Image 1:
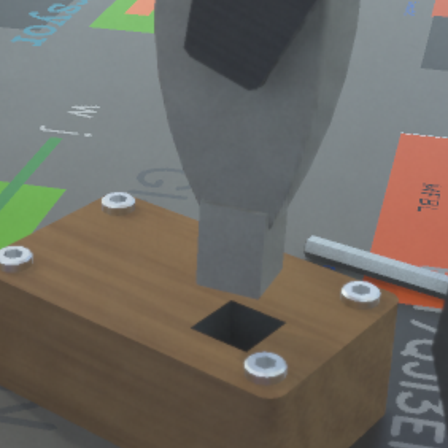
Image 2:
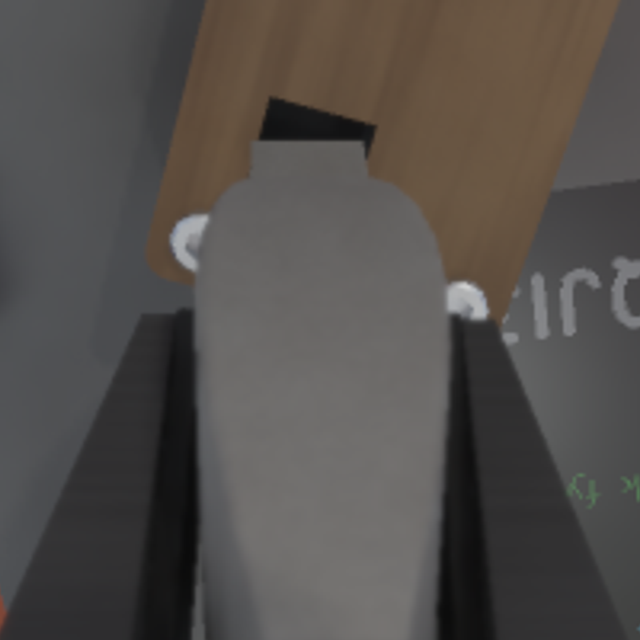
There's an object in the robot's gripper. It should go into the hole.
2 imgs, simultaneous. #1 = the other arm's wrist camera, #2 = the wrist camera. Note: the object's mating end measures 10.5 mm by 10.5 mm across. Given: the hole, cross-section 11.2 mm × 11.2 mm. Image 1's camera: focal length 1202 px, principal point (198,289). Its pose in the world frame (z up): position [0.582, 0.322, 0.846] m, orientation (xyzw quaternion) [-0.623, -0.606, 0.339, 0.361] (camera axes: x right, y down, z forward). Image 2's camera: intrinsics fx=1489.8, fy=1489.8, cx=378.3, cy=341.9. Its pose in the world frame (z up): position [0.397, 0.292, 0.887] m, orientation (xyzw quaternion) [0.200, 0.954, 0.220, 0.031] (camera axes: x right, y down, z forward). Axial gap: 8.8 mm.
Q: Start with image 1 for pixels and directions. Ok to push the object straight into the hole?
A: Not yet. Roll the object 15° clockwise, as seen from its tail end. Then guide it straight in.
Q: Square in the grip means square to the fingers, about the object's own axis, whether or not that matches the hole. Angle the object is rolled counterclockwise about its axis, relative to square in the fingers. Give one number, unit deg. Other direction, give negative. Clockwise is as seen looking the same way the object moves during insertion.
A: 0
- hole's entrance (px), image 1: (238,325)
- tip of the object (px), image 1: (239,278)
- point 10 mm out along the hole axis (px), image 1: (240,271)
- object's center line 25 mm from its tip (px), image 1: (249,130)
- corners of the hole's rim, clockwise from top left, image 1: (189,328), (231,299), (286,322), (246,352)
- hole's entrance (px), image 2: (309,162)
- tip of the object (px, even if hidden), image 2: (306,190)
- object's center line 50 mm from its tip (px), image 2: (320,457)
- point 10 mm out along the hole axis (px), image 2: (307,195)
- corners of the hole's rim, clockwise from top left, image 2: (269,96), (377,125), (347,225), (242,198)
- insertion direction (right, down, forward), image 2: [-0.03, -0.43, 0.90]
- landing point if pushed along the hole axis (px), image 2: (308,161)
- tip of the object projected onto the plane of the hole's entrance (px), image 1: (237,325)
